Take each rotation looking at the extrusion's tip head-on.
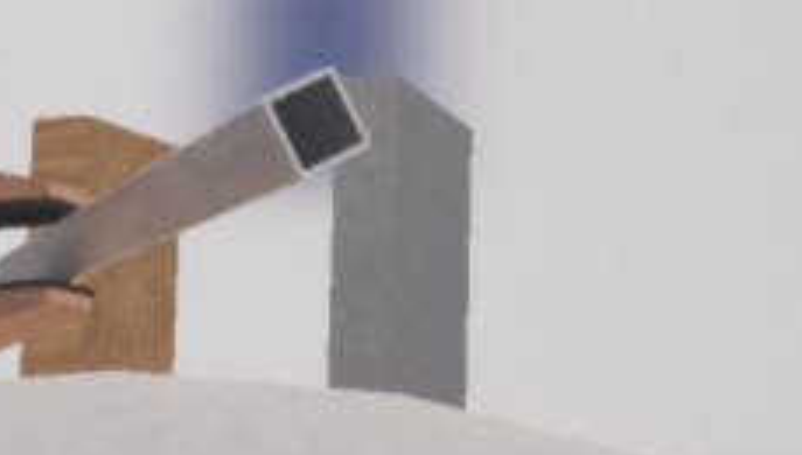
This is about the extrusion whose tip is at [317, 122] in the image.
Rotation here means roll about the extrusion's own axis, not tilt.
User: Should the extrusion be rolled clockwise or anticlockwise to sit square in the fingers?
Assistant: Clockwise
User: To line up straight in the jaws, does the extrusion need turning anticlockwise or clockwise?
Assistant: Clockwise
